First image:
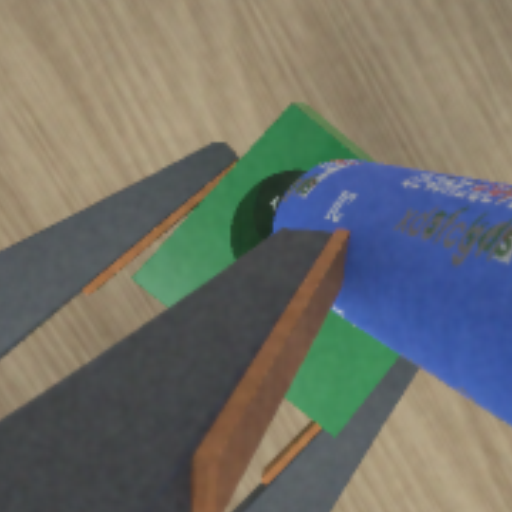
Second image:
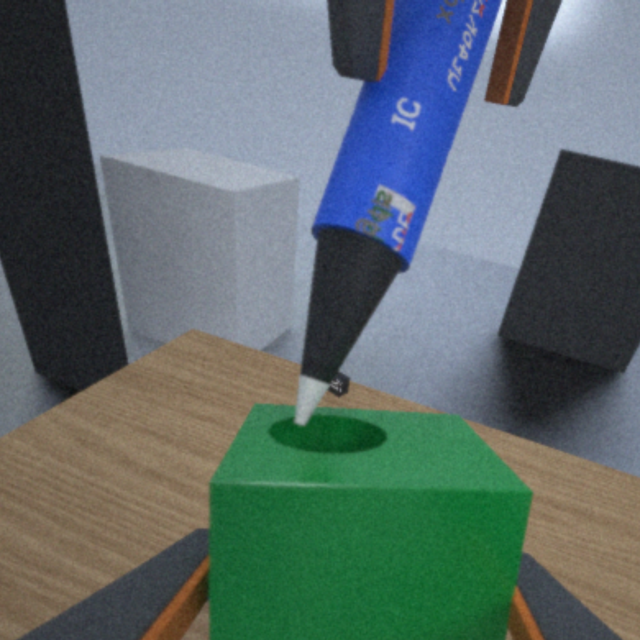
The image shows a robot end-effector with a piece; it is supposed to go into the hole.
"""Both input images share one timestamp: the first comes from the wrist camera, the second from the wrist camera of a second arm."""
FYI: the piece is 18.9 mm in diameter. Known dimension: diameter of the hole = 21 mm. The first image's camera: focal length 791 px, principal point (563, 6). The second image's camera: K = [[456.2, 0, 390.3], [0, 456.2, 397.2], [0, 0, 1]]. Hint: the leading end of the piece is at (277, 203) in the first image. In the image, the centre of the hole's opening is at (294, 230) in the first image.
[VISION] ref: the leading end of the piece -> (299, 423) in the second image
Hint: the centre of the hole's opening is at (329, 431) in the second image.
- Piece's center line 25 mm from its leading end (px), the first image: (323, 220)
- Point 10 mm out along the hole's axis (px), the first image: (288, 239)
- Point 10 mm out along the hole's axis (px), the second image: (332, 377)
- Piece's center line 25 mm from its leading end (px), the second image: (345, 293)
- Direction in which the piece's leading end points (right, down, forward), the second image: [-0.33, 0.94, -0.03]
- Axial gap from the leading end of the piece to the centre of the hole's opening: 0.6 mm
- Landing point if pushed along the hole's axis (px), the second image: (299, 427)
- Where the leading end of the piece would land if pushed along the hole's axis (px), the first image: (278, 202)

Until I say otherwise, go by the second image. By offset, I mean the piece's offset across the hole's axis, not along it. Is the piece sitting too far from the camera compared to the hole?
Yes

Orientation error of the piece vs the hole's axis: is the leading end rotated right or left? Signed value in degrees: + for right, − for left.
-16

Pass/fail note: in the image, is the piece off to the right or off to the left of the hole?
Off to the left

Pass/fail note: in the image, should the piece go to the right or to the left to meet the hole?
To the right

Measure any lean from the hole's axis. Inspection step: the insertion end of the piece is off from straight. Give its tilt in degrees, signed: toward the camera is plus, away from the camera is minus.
13°

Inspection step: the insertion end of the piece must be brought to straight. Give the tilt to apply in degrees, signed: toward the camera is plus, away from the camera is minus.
-13°

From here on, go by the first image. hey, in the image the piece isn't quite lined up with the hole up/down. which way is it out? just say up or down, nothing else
up

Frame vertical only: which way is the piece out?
Toward the top
